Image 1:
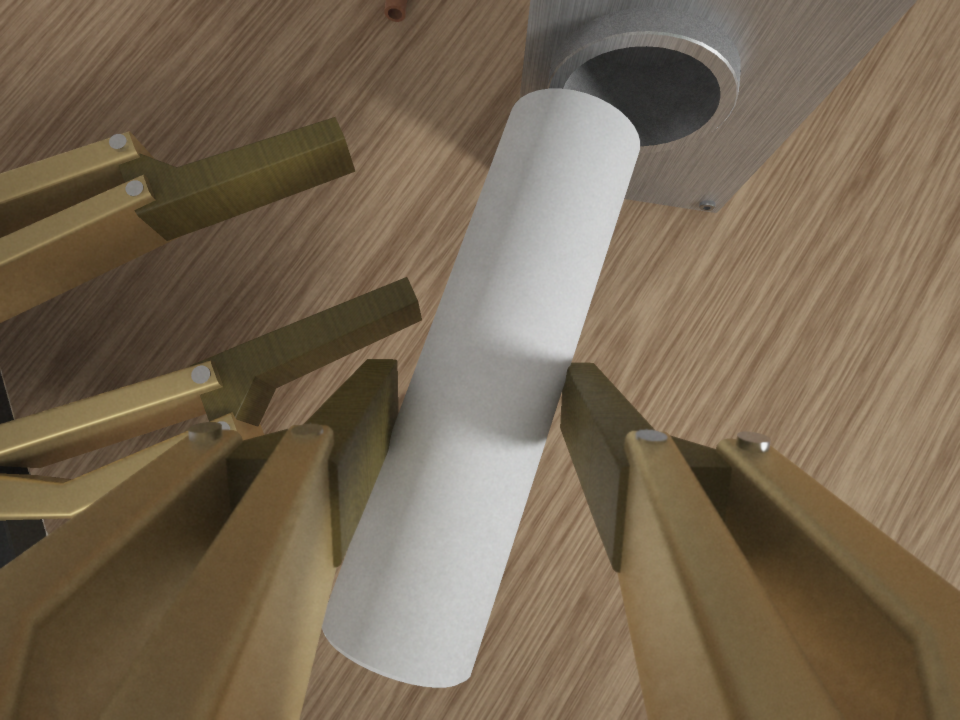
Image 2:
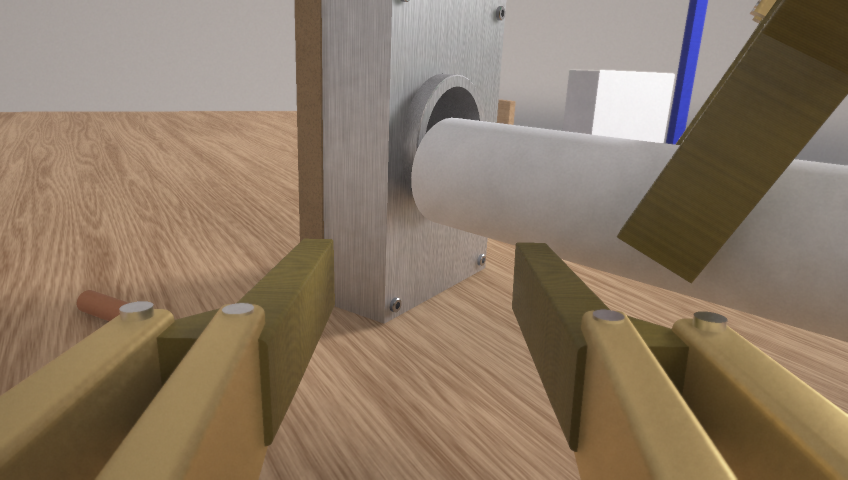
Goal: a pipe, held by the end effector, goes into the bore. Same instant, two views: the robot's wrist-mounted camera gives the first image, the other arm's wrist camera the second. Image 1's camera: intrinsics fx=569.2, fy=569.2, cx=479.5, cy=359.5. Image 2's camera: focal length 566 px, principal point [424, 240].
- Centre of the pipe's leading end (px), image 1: [573, 136]
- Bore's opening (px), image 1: [637, 102]
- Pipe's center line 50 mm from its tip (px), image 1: [513, 309]
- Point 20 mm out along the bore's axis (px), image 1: [628, 174]
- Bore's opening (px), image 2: [454, 142]
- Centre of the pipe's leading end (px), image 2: [448, 171]
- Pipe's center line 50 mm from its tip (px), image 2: [584, 199]
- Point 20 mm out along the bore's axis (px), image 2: [505, 148]
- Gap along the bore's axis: 6.9 mm
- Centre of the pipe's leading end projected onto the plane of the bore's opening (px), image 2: [431, 168]
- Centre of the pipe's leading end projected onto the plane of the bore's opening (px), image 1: [576, 113]

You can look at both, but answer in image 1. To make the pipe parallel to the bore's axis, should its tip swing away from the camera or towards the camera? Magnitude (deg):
Towards, 1 deg

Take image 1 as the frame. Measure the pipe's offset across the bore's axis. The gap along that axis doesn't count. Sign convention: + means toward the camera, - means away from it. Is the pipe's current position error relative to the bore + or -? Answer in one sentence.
The error is -.

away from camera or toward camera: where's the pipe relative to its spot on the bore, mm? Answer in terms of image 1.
away from camera, 5.8 mm

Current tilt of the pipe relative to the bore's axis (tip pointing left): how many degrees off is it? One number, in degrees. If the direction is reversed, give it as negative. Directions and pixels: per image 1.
-10

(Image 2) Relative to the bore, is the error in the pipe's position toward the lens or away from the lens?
Toward the lens

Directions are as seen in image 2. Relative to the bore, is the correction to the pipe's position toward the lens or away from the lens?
Away from the lens
